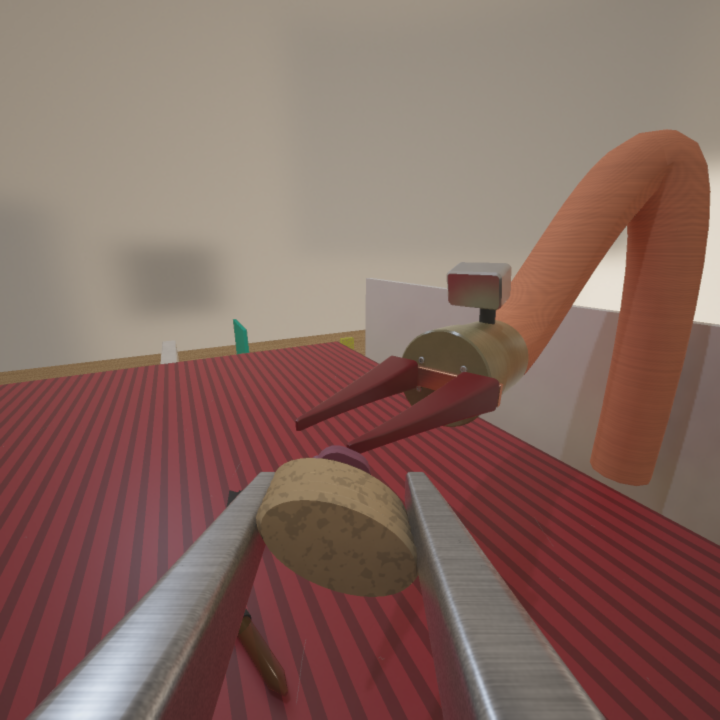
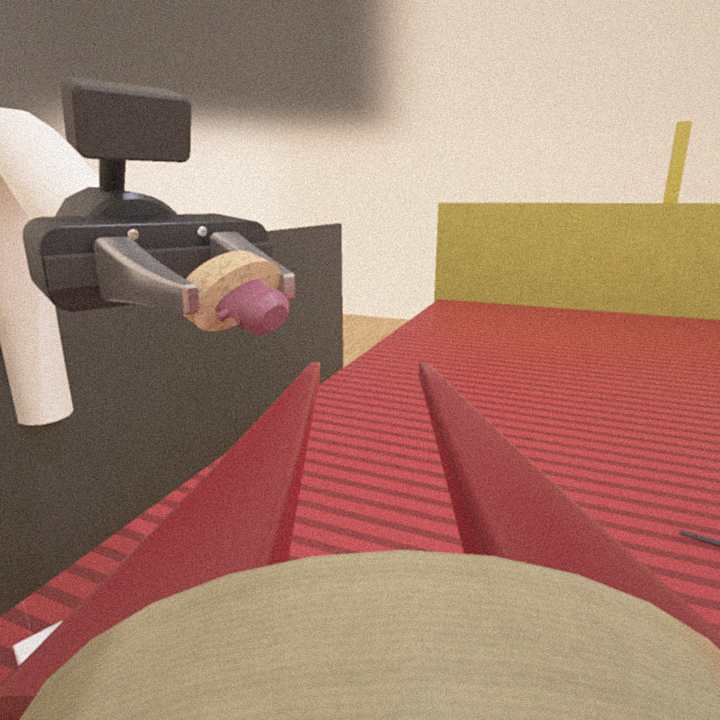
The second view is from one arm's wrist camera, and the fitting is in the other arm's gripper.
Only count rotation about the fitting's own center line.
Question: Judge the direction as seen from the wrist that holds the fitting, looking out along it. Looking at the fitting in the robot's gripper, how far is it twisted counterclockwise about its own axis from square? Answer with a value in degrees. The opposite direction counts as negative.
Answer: -26
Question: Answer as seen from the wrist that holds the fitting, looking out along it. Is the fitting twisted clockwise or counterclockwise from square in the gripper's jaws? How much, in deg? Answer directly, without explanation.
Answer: clockwise, 26°
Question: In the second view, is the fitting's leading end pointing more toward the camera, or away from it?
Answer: toward
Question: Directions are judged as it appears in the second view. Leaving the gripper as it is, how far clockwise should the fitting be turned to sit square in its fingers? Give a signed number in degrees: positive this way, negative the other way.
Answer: 26
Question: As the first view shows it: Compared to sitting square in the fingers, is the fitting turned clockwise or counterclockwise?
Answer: clockwise
